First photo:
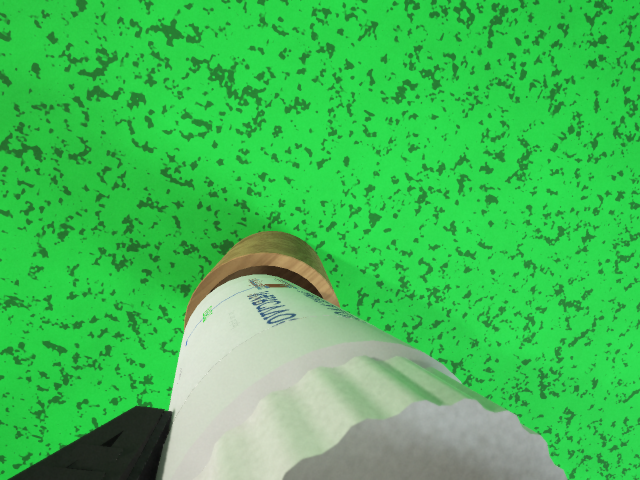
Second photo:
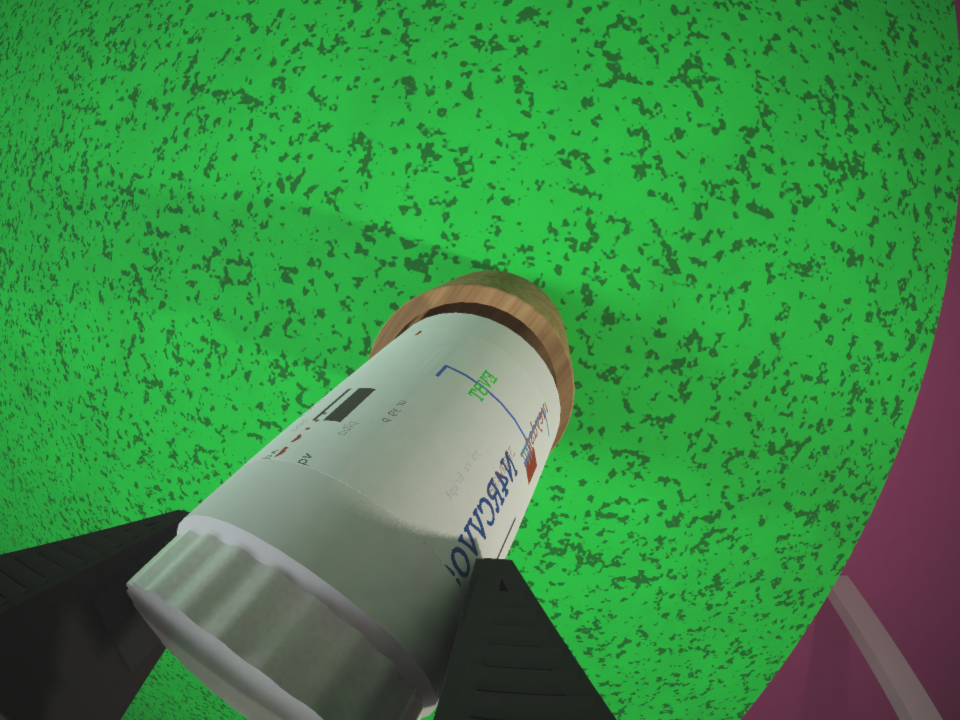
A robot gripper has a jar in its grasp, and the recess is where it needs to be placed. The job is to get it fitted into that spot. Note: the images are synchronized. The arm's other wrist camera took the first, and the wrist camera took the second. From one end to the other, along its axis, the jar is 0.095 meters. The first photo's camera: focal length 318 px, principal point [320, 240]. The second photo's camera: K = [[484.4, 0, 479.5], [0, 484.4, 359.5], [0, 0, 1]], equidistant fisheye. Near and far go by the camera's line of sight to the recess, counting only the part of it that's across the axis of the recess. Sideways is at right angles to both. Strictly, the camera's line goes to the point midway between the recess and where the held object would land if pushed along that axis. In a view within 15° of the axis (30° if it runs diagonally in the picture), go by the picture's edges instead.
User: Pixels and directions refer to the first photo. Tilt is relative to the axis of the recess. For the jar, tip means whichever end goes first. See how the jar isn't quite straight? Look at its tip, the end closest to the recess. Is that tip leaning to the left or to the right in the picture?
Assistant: Left
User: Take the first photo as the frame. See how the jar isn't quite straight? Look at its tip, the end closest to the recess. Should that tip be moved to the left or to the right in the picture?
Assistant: Right
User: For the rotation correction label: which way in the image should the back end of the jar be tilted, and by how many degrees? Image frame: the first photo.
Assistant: Left, 13°
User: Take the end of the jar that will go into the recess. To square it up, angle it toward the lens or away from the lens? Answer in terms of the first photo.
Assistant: Toward the lens
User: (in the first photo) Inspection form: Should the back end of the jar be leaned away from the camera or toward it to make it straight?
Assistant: The back end should be leaned 11° away from the camera.
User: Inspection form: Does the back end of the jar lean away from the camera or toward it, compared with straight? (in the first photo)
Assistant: The back end leans 11° toward the camera.
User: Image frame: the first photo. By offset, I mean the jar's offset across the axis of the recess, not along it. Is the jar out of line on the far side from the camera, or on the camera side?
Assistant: On the far side from the camera, 1.2 mm.
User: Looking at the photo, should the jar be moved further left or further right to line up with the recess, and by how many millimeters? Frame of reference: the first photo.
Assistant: Further right, 2.7 mm
